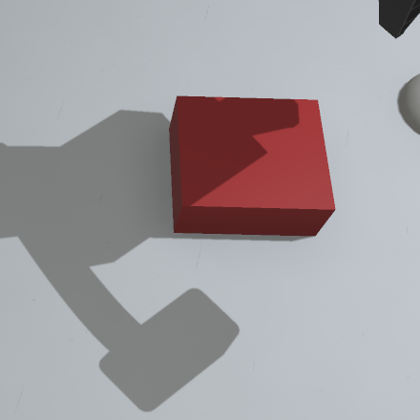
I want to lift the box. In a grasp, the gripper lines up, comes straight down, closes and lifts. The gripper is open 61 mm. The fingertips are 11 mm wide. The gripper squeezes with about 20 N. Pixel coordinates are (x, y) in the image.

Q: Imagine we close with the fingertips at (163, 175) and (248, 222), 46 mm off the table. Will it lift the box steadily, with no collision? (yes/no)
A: no
